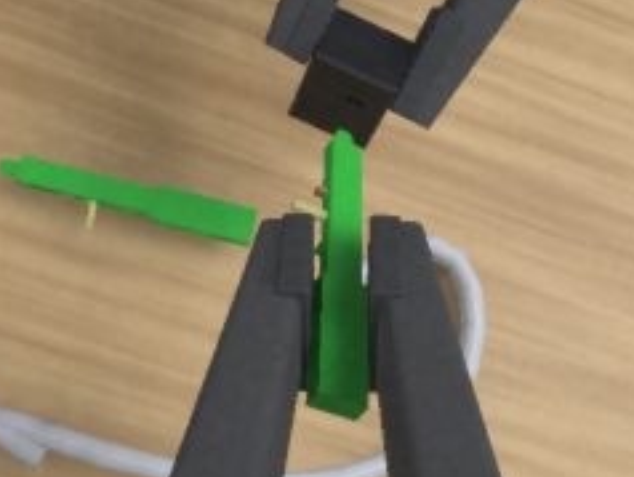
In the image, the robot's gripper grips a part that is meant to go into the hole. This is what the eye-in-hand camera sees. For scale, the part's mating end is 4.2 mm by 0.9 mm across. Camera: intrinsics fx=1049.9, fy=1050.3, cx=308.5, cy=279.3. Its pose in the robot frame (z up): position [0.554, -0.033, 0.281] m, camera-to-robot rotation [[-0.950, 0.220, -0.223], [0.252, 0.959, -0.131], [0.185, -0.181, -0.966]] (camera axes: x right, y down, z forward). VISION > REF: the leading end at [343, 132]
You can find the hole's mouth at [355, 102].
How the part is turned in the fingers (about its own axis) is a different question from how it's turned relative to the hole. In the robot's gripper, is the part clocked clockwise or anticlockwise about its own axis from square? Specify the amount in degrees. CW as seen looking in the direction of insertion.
Unclear from this view: probably between 46° clockwise and 5° clockwise. I'd look again from closer, or from another side.
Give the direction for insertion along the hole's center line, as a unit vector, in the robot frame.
[-0.54, -0.73, -0.42]
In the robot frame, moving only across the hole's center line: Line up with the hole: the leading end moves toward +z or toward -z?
+z
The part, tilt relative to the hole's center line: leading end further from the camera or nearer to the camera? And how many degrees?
3° further
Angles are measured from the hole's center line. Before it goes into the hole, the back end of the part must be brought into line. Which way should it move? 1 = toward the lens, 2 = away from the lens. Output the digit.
2
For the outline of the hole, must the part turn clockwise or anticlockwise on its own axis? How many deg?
Can't tell exactly from this view: somewhere between 8° clockwise and 34° anticlockwise. A closer look or another angle would help.
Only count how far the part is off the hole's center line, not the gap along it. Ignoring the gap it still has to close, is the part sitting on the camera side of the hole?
No
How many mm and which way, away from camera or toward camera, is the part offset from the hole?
2.0 mm away from the camera.
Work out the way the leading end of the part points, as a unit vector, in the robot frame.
[-0.35, -0.81, -0.48]
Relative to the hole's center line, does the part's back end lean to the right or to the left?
right
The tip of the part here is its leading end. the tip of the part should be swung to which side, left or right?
right
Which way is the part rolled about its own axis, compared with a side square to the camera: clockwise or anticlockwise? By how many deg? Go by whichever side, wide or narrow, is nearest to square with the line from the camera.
Can't tell exactly from this view: probably between 42° clockwise and 1° clockwise. I'd look again from closer, or from another side.
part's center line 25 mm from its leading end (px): [341, 219]
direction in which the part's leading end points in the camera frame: [0.04, -0.76, 0.65]
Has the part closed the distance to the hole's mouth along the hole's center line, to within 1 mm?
no
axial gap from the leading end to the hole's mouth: 7.6 mm
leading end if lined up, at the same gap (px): [347, 126]
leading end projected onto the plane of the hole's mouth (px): [352, 108]
